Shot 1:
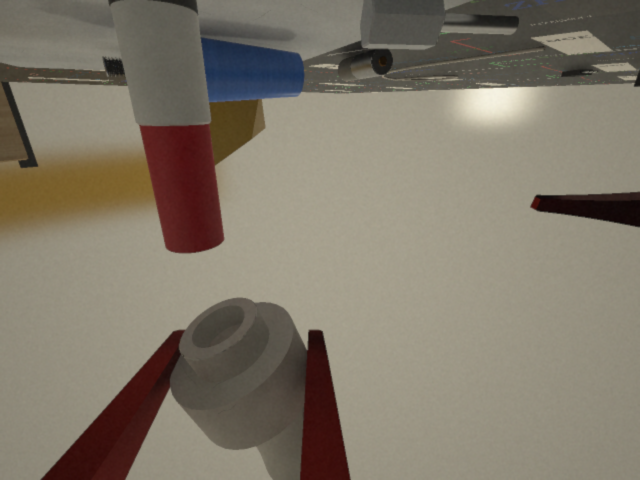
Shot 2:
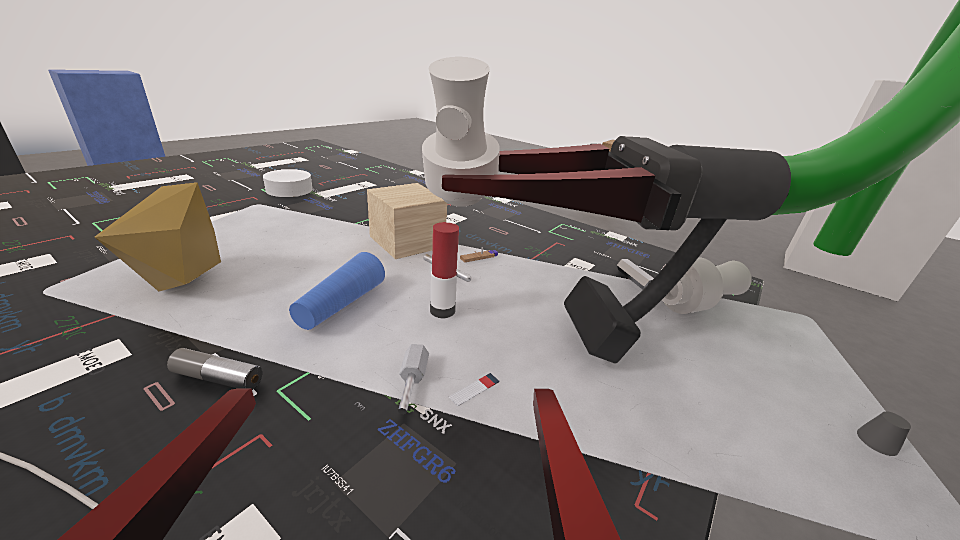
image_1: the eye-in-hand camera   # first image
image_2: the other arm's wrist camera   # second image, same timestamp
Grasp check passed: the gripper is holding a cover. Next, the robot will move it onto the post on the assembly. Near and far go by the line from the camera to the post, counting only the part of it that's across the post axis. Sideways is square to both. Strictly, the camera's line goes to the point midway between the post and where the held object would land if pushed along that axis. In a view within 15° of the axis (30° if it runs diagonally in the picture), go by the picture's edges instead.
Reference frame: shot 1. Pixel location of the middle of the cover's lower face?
(218, 325)
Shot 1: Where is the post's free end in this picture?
(195, 241)
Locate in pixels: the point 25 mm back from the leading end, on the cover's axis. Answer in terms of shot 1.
(249, 372)
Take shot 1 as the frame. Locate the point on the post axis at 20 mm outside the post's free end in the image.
(204, 293)
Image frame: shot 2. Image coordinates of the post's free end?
(446, 227)
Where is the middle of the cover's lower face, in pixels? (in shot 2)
(461, 193)
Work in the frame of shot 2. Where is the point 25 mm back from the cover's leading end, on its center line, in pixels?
(461, 159)
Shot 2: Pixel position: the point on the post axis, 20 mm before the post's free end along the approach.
(447, 199)
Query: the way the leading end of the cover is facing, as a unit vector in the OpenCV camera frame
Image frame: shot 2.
[-0.02, 0.67, 0.75]
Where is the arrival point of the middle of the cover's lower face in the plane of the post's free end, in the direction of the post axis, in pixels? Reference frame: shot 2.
(459, 231)
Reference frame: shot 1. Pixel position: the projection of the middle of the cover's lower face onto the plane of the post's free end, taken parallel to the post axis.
(207, 253)
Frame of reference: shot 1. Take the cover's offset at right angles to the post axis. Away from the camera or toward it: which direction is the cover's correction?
Away from the camera.
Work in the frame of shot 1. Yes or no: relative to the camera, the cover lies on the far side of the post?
No
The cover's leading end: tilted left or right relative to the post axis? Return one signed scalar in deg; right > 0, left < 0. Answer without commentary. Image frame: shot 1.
-19
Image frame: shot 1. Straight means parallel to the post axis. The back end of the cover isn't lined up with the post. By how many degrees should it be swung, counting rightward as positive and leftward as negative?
-19°
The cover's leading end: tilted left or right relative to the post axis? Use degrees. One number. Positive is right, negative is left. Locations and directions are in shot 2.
4
